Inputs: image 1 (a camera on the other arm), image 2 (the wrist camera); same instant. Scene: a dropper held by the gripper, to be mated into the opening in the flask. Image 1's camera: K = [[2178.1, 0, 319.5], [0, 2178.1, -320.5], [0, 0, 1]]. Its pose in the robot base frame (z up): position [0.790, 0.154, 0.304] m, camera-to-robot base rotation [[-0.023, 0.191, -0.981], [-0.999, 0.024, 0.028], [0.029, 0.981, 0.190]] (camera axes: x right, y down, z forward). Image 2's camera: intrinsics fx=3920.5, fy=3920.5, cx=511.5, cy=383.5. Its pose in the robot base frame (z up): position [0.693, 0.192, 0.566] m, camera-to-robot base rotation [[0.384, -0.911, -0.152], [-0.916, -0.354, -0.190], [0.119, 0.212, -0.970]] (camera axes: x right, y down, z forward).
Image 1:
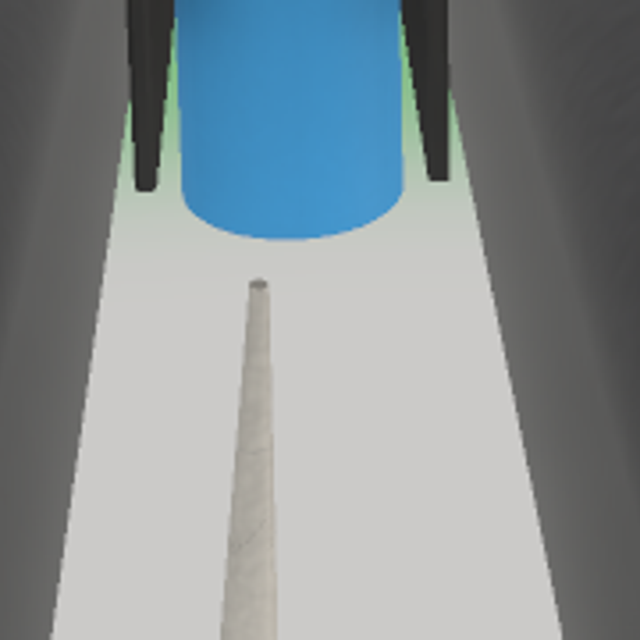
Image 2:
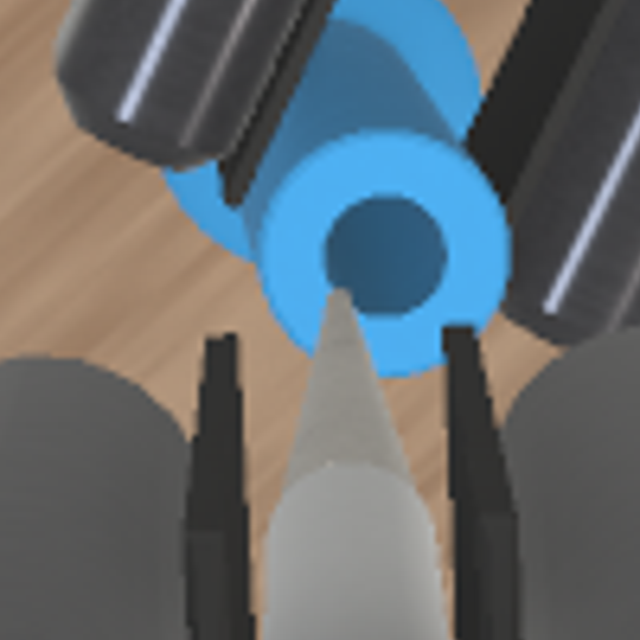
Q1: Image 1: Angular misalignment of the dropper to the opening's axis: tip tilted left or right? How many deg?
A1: 3° right

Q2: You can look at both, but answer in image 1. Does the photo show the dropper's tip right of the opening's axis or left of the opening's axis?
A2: Left

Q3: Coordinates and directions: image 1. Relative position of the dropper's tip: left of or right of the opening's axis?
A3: Left

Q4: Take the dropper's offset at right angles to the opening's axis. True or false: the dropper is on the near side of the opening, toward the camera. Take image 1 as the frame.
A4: False

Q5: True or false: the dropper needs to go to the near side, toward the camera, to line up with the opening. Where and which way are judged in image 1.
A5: True

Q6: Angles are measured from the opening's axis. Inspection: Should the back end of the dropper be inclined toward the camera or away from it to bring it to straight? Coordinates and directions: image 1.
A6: The back end should be inclined 2° toward the camera.

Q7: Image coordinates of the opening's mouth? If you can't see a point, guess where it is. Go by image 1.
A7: [292, 193]

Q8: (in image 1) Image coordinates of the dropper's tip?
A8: [259, 284]

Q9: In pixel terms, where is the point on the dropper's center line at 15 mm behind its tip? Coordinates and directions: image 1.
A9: [253, 497]

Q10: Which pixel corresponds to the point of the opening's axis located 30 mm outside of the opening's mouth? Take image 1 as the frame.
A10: [305, 632]

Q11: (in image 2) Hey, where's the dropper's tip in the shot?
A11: [338, 300]

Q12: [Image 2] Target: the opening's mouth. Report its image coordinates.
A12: [385, 256]

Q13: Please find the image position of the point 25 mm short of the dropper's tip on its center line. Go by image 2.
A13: [344, 406]

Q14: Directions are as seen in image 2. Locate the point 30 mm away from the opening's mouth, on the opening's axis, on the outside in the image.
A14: [440, 373]

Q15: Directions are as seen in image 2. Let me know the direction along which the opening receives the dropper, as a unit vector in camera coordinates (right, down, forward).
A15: [-0.12, -0.21, 0.97]

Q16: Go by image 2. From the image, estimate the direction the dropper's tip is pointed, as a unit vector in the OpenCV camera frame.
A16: [-0.05, -0.21, 0.98]

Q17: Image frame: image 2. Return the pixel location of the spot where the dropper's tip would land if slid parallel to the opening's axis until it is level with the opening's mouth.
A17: [329, 276]

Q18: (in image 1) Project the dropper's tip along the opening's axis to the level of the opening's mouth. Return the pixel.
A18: [255, 180]

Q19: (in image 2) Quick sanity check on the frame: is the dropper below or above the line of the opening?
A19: Below

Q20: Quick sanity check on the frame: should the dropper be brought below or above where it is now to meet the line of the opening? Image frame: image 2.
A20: Above
